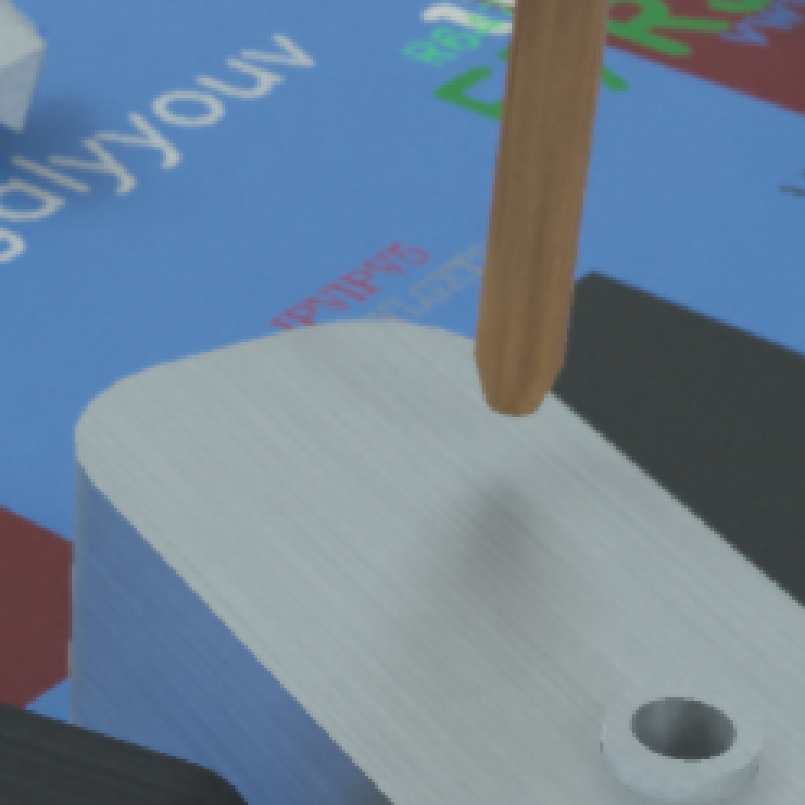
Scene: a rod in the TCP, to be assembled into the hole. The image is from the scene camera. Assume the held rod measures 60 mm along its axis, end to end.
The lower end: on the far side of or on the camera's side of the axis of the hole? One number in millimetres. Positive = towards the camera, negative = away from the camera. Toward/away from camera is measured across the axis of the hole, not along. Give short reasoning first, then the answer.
Lower end at [512, 402], hole at [683, 728]
Gap along the axis ≈ 1.9 mm
Pushed straight in, it lands at [509, 428]
Its miss has a component of 277.3 px away from the camera
Scale that way ≈ 9.54 px/mm
Offset = 277.3 / 9.54 = 29.1 mm
Answer: -29.1
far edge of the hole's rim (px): [685, 698]
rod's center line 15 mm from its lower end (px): [539, 189]
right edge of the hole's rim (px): [736, 735]
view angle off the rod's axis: 60°
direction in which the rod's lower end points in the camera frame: [0.01, 0.84, 0.54]
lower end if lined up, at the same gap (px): [687, 701]
